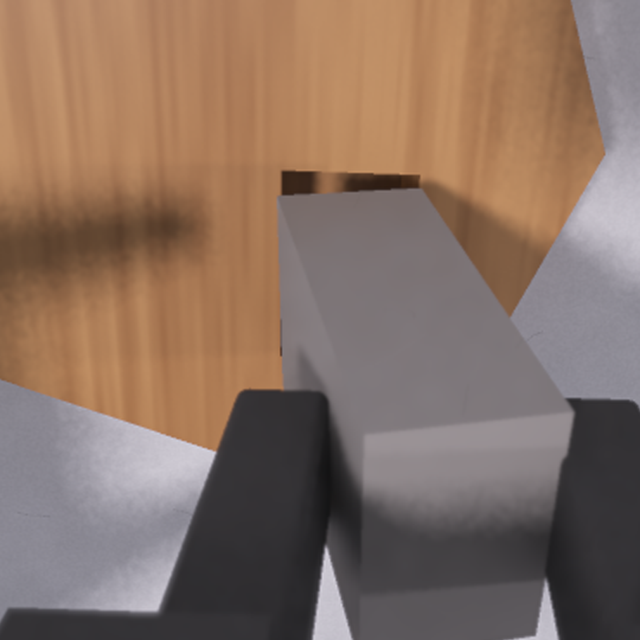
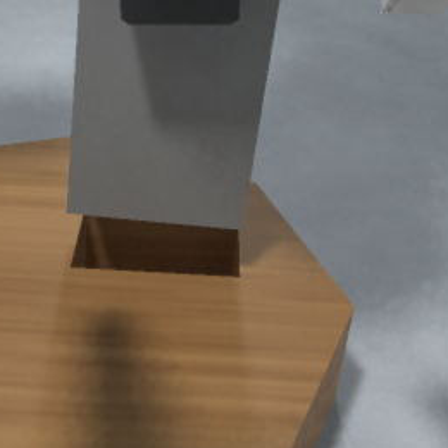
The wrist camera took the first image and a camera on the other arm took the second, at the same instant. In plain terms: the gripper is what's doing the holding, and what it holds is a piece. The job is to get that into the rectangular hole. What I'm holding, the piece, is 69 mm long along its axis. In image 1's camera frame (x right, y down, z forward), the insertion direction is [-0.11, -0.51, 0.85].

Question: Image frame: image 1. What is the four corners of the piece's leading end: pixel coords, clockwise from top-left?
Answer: [276, 195], [421, 188], [411, 372], [282, 384]
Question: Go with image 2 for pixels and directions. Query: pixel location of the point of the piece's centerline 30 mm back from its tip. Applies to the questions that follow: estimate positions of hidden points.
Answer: [170, 66]
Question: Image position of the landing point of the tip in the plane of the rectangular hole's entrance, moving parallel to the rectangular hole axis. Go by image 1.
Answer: [344, 264]
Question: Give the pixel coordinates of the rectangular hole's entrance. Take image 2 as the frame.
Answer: [159, 238]
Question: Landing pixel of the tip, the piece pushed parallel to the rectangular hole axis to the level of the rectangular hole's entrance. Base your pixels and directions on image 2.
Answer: [154, 240]
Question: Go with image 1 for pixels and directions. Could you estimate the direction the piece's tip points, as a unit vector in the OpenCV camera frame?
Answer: [-0.24, -0.56, 0.80]
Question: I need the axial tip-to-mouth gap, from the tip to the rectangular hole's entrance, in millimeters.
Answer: 12 mm
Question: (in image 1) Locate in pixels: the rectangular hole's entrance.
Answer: [347, 269]
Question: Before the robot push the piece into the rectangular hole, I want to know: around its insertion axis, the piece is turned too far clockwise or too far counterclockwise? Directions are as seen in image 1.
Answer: Too far counterclockwise
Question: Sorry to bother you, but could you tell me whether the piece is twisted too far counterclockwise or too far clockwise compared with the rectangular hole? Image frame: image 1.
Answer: Counterclockwise
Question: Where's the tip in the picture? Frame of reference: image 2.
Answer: [156, 196]
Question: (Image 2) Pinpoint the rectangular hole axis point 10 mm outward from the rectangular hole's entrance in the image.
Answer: [160, 203]
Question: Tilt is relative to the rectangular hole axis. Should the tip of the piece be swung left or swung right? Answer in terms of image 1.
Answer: It should be swung right.
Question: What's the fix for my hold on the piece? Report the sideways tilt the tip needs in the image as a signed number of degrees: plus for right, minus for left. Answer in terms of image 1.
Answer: 7°
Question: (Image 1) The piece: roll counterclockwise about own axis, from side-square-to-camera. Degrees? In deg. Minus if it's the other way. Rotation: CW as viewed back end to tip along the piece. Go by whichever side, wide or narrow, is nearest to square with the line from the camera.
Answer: -21
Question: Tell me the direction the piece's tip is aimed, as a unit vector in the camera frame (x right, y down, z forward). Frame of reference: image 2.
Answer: [-0.14, 0.89, 0.44]
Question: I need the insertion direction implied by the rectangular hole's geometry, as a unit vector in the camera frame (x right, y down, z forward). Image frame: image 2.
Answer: [-0.08, 0.82, 0.56]
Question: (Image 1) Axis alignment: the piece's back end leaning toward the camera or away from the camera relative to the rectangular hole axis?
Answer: Away
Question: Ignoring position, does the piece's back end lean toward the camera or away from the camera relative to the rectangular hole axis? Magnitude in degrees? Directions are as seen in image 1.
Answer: Away, 5°
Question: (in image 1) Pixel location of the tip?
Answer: [349, 290]
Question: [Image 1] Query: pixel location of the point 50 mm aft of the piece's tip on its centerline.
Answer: [420, 456]
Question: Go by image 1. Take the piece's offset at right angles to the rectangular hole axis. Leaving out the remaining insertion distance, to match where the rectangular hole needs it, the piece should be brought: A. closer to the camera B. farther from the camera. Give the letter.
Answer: B
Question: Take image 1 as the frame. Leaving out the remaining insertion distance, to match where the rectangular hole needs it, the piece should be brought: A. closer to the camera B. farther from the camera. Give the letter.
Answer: B
